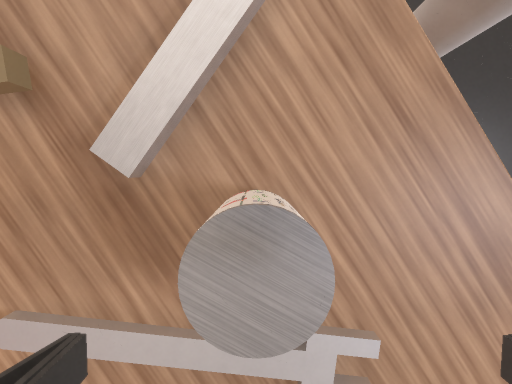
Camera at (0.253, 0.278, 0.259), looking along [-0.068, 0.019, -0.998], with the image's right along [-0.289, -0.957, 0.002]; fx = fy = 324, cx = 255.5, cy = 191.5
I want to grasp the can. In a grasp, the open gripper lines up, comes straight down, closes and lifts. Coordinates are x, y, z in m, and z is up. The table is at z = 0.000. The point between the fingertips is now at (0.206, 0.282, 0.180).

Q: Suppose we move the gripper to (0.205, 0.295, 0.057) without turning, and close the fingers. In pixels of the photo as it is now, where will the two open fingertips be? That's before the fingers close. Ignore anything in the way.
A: (169, 250) and (334, 250)

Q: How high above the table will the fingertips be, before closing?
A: 0.057 m

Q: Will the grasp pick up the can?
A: Yes.

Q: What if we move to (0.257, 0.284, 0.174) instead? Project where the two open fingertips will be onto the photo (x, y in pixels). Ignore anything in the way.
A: (30, 162) and (427, 163)

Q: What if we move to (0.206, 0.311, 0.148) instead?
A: (58, 323) and (352, 324)

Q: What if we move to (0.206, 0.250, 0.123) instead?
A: (227, 256) and (471, 257)
